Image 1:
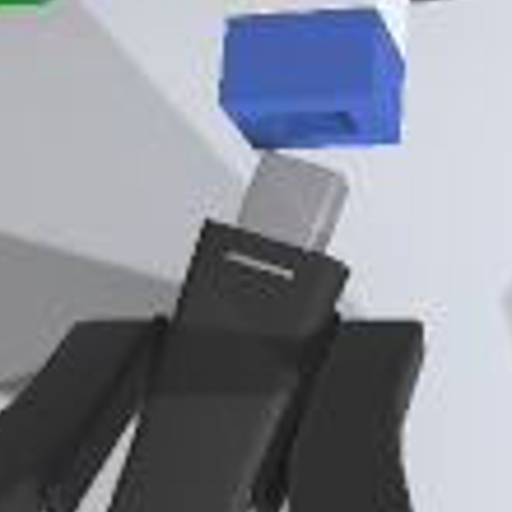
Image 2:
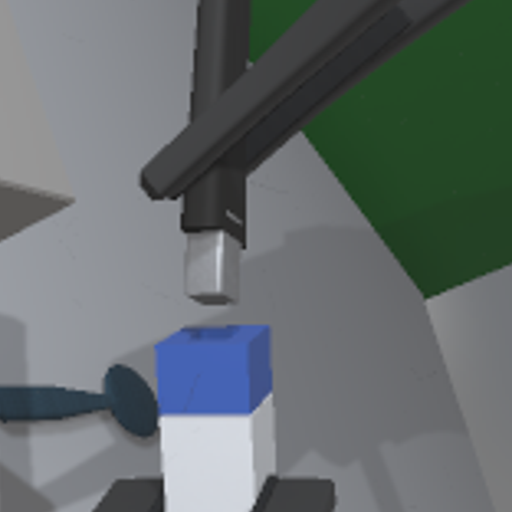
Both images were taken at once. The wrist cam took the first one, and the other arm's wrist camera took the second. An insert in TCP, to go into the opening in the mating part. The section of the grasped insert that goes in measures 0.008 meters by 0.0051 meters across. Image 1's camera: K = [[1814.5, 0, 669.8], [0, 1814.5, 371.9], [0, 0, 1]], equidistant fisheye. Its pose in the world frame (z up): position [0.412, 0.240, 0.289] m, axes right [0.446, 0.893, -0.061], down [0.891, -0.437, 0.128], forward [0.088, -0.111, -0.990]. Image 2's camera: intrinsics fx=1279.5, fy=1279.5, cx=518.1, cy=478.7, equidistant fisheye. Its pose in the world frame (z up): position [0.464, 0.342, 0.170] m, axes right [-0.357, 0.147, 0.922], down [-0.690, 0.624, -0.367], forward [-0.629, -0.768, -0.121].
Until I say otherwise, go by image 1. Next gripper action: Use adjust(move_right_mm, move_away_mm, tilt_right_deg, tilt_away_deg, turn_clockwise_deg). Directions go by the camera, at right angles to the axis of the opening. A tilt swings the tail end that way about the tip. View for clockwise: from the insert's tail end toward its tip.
adjust(0.0, 0.0, 17, -6, -5)
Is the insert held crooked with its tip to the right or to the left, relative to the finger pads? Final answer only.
right
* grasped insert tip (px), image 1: (307, 168)
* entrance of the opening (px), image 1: (310, 124)
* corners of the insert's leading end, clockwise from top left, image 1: (264, 148), (340, 171), (349, 188), (275, 166)
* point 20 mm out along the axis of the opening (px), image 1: (296, 326)
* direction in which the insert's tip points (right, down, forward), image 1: [0.31, -0.93, 0.22]
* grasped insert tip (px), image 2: (212, 299)
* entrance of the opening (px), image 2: (214, 334)
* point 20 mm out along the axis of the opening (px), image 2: (208, 178)
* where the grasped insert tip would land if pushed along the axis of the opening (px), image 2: (214, 334)
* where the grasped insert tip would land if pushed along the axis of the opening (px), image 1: (310, 124)
